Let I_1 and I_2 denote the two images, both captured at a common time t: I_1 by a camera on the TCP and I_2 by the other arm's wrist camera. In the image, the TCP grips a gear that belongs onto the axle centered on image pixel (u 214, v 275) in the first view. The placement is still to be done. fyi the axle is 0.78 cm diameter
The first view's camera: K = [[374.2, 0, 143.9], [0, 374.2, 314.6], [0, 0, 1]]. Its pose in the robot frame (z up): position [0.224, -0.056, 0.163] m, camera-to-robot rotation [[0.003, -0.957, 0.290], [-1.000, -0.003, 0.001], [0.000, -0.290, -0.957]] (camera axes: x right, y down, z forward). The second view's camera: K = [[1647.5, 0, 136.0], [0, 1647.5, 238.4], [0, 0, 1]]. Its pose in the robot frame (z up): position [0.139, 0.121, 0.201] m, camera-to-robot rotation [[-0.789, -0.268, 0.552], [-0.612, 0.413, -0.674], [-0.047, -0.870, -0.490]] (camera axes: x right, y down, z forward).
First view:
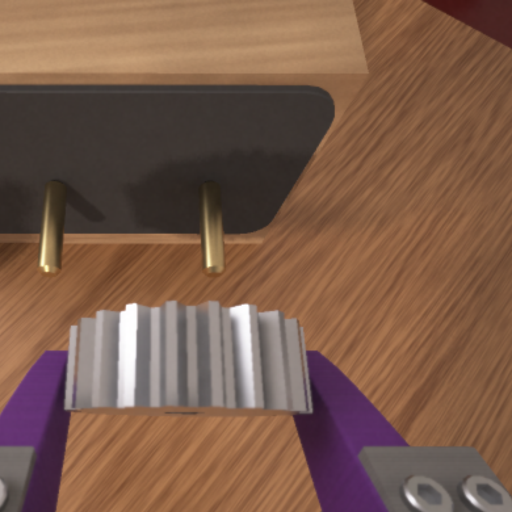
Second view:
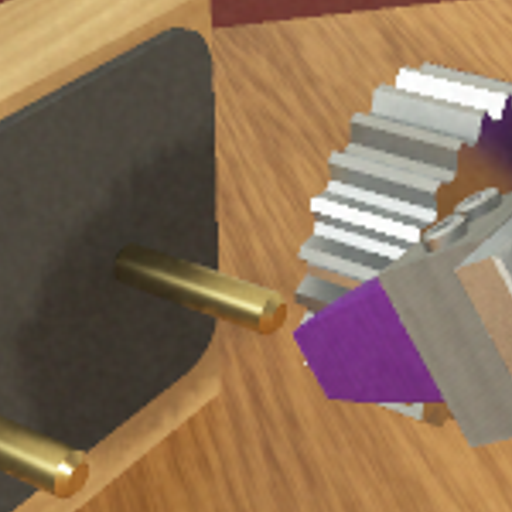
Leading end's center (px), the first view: (182, 337)
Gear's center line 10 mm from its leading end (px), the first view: (183, 382)
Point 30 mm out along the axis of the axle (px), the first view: (219, 366)
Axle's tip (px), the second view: (279, 316)
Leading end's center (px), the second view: (389, 228)
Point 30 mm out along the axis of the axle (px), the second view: (435, 371)
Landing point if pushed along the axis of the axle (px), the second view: (228, 180)
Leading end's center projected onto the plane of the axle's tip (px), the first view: (179, 222)
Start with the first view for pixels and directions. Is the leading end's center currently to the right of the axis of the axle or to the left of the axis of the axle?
Left
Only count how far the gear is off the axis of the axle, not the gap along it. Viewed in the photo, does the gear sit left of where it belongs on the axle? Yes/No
Yes
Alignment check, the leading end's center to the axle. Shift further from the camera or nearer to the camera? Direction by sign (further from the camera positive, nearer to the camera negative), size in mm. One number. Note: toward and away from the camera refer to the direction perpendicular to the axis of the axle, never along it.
34.5
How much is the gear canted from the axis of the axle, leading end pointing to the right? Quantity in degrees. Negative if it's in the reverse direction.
1
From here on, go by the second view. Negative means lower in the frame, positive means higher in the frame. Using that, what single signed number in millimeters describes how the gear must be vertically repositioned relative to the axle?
-18.6 mm
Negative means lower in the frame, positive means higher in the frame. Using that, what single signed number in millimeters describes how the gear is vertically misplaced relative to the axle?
+18.6 mm
